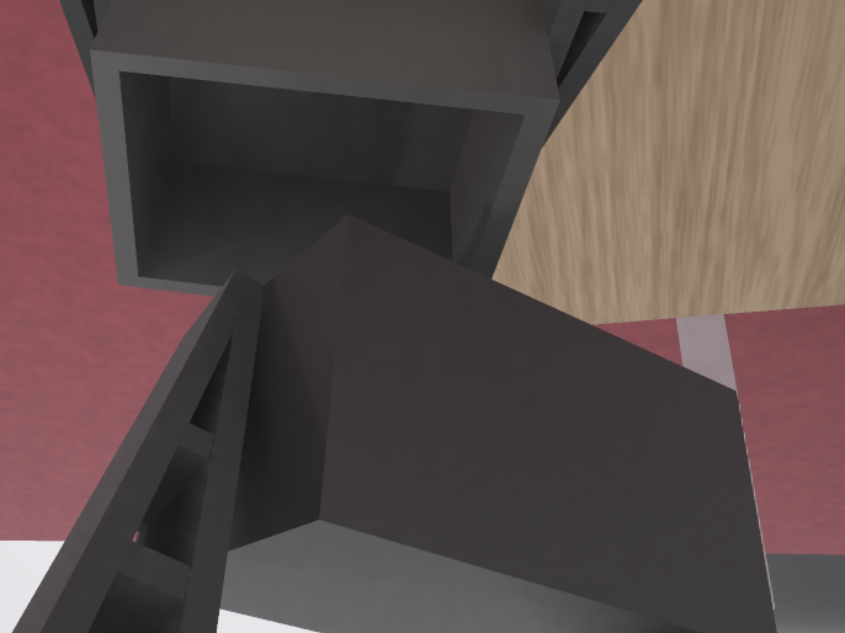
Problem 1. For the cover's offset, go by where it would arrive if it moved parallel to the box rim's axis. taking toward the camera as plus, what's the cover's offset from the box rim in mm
-13 mm

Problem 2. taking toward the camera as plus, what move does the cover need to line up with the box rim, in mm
+13 mm

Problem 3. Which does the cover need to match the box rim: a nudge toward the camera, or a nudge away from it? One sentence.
It needs a nudge toward the camera.

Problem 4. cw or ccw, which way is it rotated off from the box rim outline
cw

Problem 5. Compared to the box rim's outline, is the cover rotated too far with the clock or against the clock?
with

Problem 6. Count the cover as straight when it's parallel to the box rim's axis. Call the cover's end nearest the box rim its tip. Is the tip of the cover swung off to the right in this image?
Yes.

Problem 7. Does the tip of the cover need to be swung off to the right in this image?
No.

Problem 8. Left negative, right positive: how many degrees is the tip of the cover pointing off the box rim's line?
1.5°

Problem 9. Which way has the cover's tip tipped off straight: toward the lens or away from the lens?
Toward the lens, by 10.6°.

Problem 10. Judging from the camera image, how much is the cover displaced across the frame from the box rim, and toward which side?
15 mm toward the right

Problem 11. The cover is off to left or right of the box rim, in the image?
Right

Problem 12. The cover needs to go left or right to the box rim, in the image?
Left
